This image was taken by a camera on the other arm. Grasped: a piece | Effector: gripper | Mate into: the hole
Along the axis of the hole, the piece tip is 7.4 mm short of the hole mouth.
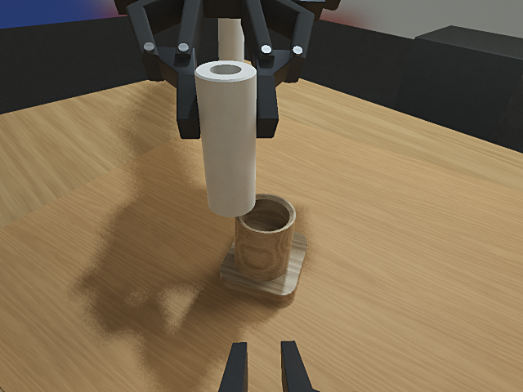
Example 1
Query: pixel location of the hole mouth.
(265, 211)

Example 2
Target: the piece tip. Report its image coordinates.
(231, 201)

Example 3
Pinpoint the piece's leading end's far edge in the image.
(233, 187)

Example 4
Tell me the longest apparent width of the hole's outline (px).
49 px

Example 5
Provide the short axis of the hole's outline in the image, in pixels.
32 px

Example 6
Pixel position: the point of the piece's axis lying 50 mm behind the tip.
(227, 116)

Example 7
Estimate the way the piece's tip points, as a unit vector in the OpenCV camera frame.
[-0.02, 0.78, 0.62]

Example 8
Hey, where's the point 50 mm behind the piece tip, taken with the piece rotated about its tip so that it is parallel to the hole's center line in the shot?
(231, 115)

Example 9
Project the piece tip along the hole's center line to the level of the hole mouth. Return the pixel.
(231, 211)

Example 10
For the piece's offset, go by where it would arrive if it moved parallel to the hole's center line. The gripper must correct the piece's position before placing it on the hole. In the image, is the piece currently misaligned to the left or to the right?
To the left

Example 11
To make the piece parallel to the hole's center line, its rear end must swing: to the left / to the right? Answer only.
Right

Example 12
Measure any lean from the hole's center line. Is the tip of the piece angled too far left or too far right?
Too far right
